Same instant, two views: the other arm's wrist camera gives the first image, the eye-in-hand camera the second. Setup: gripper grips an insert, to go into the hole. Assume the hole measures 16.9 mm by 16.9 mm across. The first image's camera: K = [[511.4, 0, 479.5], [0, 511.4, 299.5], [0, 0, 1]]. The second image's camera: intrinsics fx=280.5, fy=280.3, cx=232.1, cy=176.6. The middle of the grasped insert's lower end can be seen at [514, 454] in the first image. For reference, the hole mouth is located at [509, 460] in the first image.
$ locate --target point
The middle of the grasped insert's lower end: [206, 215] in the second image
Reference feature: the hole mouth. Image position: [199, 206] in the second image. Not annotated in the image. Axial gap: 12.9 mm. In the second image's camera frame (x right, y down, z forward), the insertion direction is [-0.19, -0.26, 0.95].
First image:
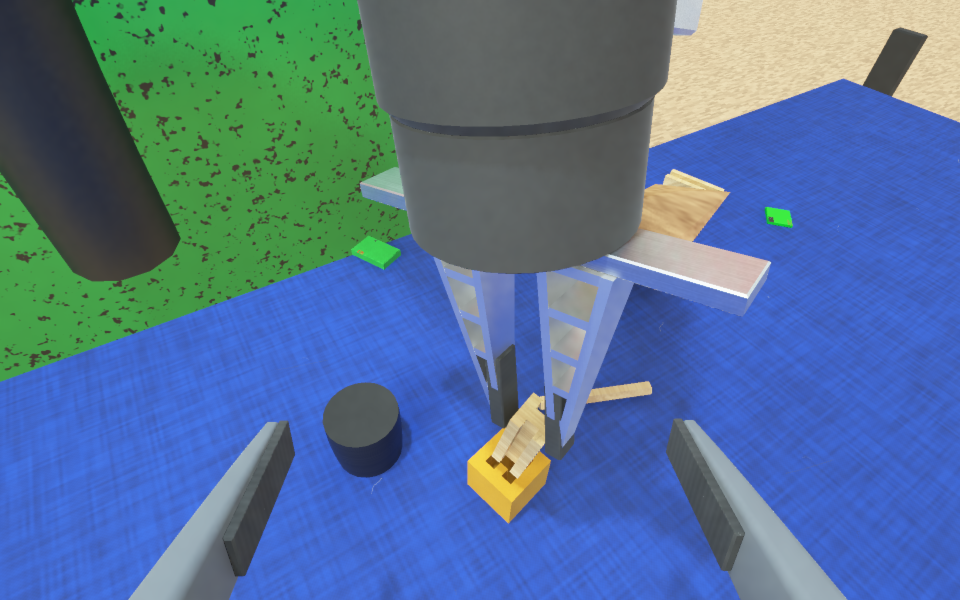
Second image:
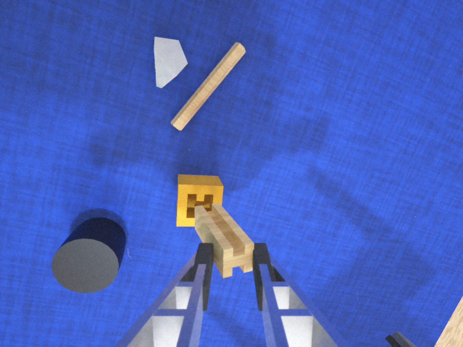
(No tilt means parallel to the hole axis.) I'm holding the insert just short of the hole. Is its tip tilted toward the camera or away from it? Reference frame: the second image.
Toward the camera.
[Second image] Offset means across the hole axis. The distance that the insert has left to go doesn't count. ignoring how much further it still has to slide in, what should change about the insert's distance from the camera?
make it closer
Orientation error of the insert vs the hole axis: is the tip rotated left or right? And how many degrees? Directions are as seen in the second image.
10.8° left
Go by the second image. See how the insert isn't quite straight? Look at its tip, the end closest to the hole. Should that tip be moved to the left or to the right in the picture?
Right
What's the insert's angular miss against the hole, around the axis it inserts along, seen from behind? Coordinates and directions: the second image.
5.2 degrees counterclockwise
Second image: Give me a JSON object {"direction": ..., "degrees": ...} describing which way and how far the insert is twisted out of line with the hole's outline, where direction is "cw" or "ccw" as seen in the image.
{"direction": "ccw", "degrees": 5.2}
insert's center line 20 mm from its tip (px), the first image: [523, 441]
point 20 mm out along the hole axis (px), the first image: [512, 440]
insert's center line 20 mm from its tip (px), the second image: [218, 231]
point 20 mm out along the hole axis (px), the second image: [202, 218]
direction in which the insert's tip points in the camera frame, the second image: [-0.39, -0.32, 0.86]
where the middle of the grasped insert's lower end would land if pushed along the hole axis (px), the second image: [204, 208]
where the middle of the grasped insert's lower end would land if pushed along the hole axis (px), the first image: [512, 467]
